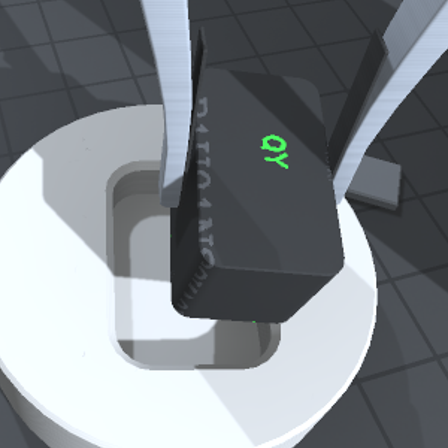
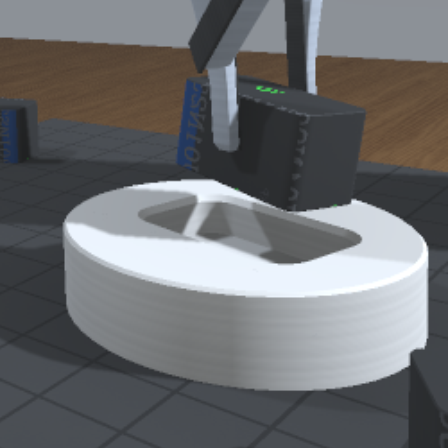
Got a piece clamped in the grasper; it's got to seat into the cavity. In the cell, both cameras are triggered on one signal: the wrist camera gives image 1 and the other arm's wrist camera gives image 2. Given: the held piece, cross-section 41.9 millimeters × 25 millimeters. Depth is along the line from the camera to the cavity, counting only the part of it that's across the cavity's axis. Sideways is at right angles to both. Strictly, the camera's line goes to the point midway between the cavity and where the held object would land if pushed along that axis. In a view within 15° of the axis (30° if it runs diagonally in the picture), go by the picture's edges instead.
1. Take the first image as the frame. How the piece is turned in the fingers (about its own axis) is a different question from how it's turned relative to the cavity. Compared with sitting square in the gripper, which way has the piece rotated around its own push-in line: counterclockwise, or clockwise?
It has rotated clockwise, by 3 degrees.

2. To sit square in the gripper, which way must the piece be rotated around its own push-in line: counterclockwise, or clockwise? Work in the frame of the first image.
It must be rotated counterclockwise, by 3 degrees.

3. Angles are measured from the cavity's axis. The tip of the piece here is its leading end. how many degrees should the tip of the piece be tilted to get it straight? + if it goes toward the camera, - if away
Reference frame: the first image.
+5°

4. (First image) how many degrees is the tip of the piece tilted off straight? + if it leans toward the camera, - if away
-5°

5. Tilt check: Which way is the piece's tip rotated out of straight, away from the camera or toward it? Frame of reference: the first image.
The tip is rotated 5° away from the camera.

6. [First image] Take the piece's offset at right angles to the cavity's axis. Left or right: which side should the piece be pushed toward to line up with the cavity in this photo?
left

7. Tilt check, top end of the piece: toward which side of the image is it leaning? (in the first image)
Right

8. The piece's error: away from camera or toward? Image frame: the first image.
Away from the camera.

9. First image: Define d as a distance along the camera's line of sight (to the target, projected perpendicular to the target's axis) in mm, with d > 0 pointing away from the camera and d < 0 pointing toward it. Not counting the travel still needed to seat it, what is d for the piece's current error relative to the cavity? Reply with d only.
3

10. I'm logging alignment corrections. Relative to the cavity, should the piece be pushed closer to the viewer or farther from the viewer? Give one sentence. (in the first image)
It should be pushed closer to the viewer.

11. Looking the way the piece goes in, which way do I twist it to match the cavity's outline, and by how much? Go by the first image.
Counterclockwise, 3°

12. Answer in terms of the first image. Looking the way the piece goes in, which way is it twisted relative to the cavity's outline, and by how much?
Clockwise, 3°
